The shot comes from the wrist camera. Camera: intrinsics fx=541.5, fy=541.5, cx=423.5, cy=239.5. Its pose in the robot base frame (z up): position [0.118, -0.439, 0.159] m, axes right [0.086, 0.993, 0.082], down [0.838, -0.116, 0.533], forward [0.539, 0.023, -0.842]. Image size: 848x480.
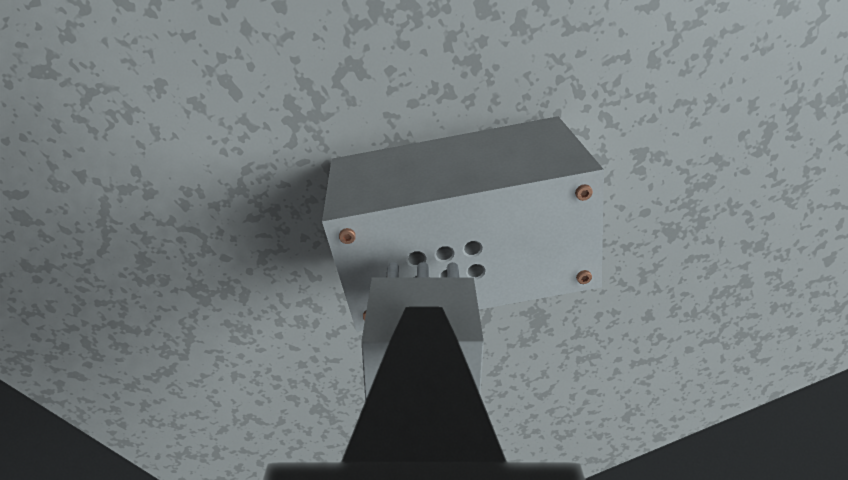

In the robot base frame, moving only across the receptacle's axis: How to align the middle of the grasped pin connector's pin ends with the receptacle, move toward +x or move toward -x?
+x
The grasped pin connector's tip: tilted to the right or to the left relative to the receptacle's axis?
Right
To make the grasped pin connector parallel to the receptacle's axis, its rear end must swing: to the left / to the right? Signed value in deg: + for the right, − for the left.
3.9
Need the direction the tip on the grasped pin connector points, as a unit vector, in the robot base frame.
[0.09, 0.07, -0.99]
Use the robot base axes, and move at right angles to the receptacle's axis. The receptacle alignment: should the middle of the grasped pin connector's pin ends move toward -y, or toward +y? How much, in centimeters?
+y, 0.7 cm
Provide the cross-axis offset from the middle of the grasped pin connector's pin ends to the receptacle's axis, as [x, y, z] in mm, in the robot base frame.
[0.8, 7.2, 0.0]
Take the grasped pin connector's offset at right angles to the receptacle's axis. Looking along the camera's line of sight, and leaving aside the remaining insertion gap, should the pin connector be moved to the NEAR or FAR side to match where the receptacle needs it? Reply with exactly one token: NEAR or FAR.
FAR
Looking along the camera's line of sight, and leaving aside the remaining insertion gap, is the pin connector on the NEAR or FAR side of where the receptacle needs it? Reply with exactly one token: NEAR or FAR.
NEAR
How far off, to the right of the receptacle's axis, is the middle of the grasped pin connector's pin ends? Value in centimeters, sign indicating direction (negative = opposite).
-0.7
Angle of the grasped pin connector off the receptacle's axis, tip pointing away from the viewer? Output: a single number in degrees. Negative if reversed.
5.4
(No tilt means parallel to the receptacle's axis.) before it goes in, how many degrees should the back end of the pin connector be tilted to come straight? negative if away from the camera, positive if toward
-5.4°
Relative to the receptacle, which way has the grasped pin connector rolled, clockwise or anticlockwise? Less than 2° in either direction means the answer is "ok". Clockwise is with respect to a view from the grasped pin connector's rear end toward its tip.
Clockwise
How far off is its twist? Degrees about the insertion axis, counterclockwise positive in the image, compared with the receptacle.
-9.5
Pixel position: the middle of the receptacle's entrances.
[446, 265]
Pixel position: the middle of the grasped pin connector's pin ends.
[422, 280]
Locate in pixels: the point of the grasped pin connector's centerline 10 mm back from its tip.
[422, 300]
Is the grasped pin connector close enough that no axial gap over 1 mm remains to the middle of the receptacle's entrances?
No
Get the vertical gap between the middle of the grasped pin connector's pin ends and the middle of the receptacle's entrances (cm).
0.7 cm
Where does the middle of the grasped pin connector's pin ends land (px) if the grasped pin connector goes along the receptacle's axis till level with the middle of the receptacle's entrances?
[421, 266]
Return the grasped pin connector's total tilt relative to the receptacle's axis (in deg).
6.7°
